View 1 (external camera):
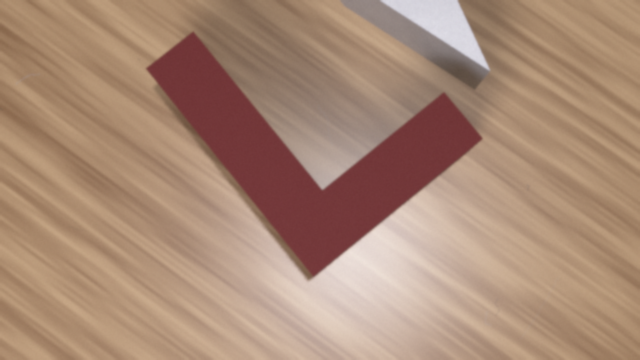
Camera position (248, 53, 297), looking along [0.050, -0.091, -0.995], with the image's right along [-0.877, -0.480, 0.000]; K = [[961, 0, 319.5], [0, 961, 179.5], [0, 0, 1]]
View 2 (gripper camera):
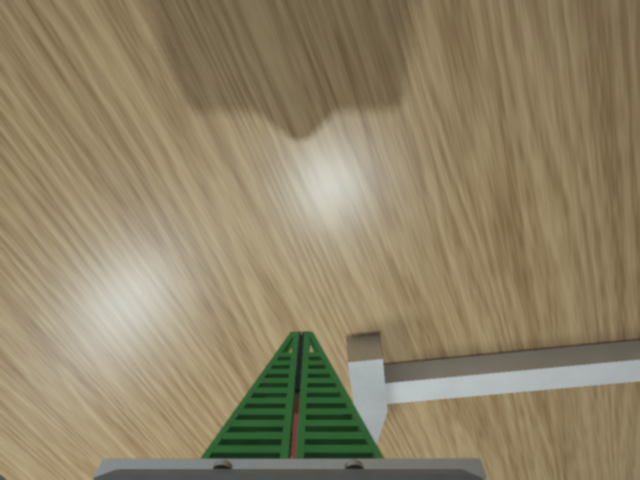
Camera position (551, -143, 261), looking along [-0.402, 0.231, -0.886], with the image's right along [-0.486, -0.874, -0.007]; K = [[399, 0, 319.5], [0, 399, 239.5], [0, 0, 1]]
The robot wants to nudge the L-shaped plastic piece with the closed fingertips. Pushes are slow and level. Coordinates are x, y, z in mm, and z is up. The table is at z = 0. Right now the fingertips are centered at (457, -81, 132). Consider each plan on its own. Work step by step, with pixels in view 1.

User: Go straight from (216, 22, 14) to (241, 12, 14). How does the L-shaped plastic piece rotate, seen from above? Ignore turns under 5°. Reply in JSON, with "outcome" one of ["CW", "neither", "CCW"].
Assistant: Center of mass: (308, 164)
Path: (464, 241) to (405, 169)
Looking along the push, its line passes 21 mm right of the center of mass.
Pushing on the right turns it counterclockwise.
Answer: {"outcome": "CCW"}

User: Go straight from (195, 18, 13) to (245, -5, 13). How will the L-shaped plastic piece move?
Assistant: Center of mass: (308, 164)
Path: (535, 262) to (419, 115)
Looking along the push, its line passes 36 mm right of the center of mass.
Pushing on the right turns it counterclockwise.
Answer: It slides, and turns counterclockwise by about 20° (seen from above).

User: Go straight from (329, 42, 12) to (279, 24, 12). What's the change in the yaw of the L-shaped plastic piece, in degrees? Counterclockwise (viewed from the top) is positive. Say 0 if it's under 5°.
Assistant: Center of mass: (308, 164)
Path: (100, 118) to (274, 144)
Looking along the push, its line passes 5 mm left of the center of mass.
Pushing on the left turns it clockwise.
Answer: -30

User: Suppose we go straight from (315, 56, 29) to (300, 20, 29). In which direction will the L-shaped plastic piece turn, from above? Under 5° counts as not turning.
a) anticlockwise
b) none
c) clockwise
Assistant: Center of mass: (308, 164)
Path: (106, 175) to (213, 90)
Looking along the push, its line passes 32 mm left of the center of mass.
Pushing on the left turns it clockwise.
Answer: c
